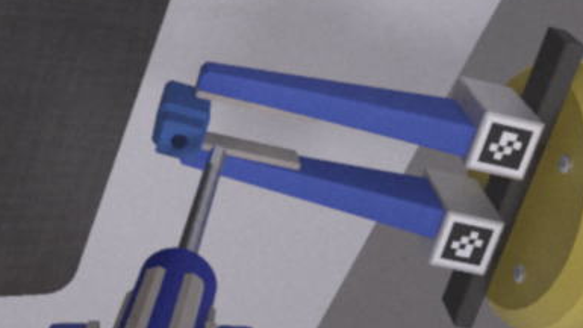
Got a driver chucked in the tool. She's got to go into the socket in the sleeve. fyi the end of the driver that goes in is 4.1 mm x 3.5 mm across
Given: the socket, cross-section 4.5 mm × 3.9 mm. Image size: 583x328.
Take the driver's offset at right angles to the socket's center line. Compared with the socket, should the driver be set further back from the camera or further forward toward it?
Further back

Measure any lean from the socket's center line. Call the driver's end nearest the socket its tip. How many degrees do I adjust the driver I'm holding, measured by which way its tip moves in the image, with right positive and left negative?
-7°

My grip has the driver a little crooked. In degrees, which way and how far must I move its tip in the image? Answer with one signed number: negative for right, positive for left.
7°

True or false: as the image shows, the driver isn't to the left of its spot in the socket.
True

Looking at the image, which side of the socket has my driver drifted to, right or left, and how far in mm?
Right, 9.6 mm

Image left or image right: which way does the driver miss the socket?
Image right
